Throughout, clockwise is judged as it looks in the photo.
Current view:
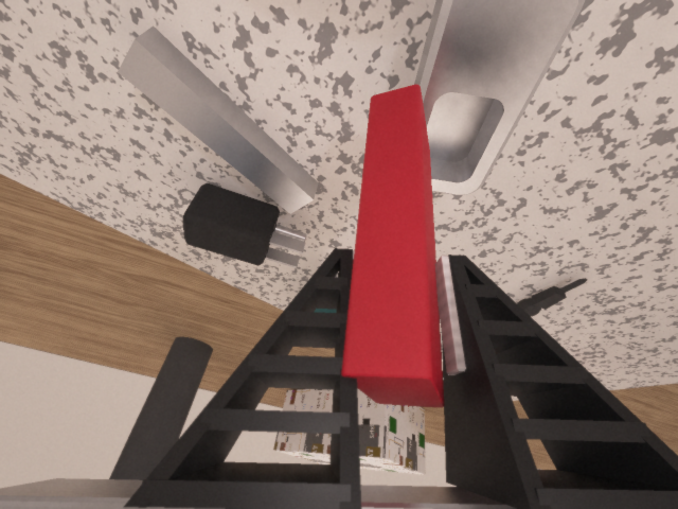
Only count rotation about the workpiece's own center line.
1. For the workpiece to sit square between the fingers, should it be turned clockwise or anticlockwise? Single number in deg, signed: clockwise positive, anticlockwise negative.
24
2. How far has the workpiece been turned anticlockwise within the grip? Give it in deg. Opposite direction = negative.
24
